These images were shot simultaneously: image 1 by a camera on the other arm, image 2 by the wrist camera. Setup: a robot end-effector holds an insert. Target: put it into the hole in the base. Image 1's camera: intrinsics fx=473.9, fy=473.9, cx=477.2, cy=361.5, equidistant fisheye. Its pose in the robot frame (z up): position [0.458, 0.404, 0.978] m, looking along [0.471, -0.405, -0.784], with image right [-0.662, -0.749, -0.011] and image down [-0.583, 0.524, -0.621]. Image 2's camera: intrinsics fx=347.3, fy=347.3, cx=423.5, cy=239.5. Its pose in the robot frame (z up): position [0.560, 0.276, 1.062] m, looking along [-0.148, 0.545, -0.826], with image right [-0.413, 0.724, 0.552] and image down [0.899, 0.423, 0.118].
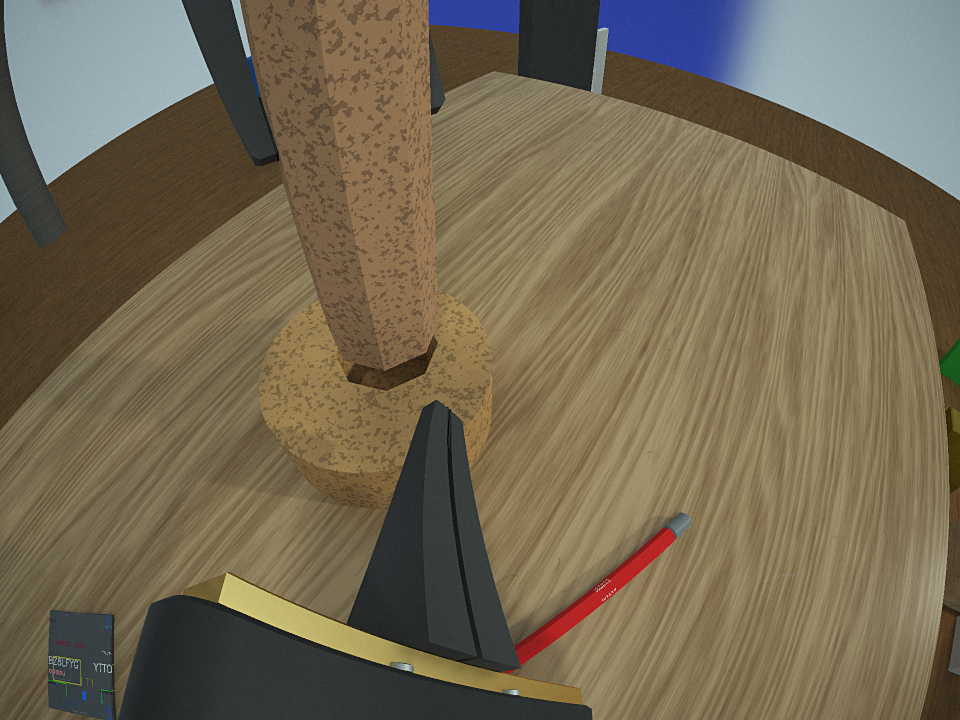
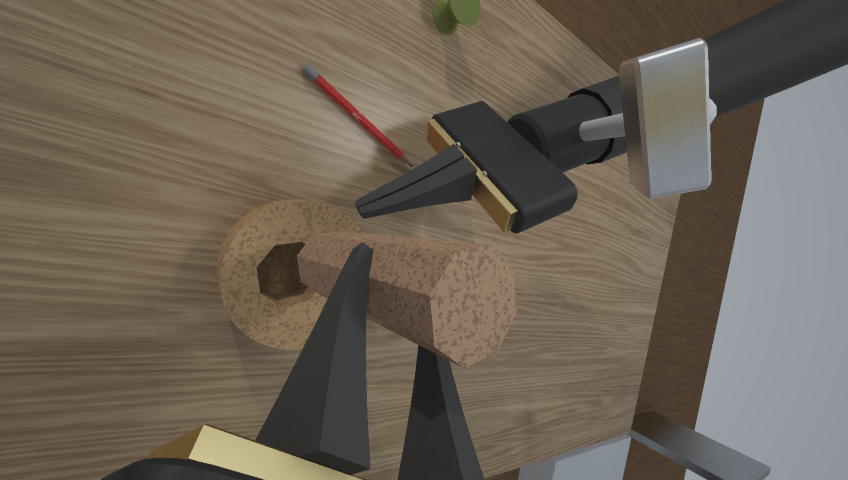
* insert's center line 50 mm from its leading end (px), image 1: [362, 210]
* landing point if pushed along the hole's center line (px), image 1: [397, 380]
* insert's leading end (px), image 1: [383, 323]
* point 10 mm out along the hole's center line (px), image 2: [296, 277]

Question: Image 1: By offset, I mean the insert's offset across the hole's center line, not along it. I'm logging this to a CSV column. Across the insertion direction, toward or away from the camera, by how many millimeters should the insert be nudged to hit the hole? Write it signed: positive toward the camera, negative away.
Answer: -19

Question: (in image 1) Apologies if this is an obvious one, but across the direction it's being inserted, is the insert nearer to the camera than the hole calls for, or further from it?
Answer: nearer

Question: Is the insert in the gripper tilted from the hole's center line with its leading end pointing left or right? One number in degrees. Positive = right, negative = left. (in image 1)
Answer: -1.0

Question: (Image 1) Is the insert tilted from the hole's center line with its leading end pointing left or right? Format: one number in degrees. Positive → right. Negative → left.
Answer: -1.0
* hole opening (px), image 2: [292, 274]

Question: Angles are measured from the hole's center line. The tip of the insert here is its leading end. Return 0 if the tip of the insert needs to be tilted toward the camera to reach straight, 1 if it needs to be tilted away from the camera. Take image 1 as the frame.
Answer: 0

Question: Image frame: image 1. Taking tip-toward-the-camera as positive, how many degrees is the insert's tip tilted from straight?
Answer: -4.5 degrees
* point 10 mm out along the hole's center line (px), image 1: [382, 332]
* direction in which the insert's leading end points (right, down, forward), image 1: [-0.03, 0.56, 0.83]
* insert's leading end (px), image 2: [329, 262]
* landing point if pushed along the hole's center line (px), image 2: [313, 254]
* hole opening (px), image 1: [386, 348]
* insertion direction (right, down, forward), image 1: [0.01, 0.62, 0.78]
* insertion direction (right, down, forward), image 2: [-0.55, -0.12, 0.83]
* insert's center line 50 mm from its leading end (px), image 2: [367, 273]
